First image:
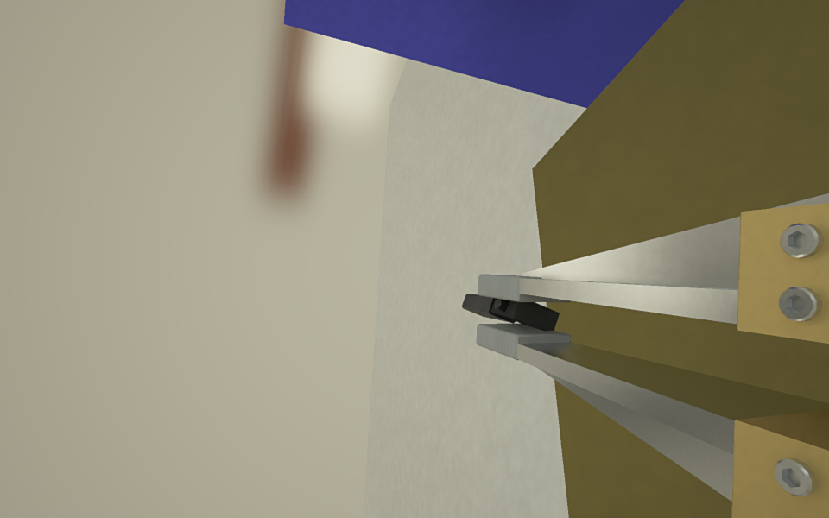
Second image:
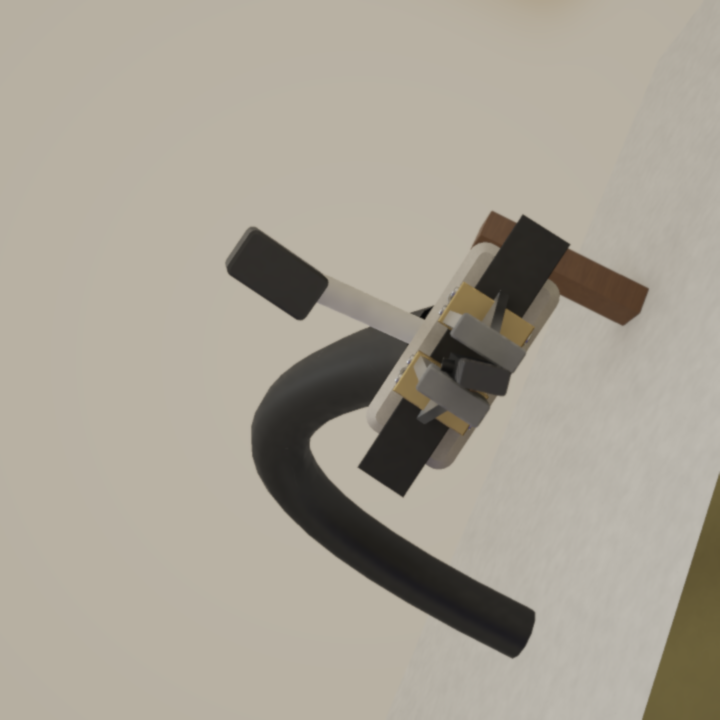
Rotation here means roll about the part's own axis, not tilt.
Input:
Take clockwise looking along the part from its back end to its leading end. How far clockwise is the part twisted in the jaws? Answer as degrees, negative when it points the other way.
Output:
20

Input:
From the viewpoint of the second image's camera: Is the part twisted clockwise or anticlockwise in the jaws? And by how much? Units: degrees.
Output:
Anticlockwise, 20°

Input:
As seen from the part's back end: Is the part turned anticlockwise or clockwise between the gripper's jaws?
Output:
Clockwise
